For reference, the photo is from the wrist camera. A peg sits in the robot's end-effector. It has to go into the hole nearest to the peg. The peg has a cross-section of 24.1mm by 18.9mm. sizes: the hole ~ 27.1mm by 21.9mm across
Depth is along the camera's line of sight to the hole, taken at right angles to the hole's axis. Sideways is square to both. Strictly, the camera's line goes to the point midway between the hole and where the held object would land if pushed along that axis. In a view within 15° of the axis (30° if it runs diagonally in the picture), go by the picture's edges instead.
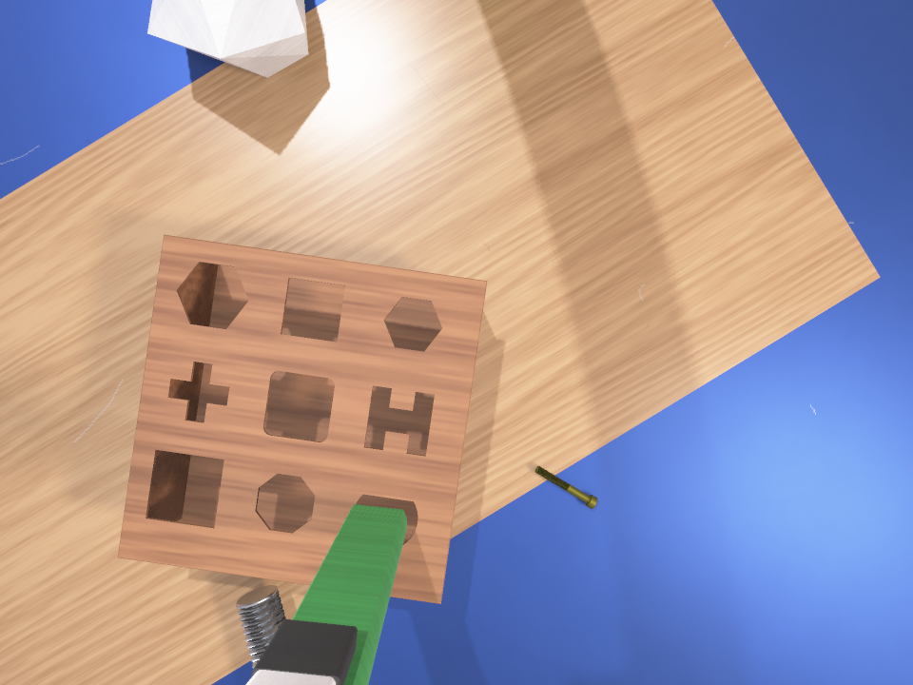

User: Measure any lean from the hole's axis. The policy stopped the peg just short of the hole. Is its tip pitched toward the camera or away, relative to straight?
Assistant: Its tip is pitched toward the camera.
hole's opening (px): (385, 517)
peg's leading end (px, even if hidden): (377, 522)
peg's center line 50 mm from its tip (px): (353, 585)
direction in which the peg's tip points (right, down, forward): [0.01, -0.08, 1.00]
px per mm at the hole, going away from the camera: 2.4
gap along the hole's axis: 8 mm
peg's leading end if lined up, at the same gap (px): (382, 523)
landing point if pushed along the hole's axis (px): (380, 516)
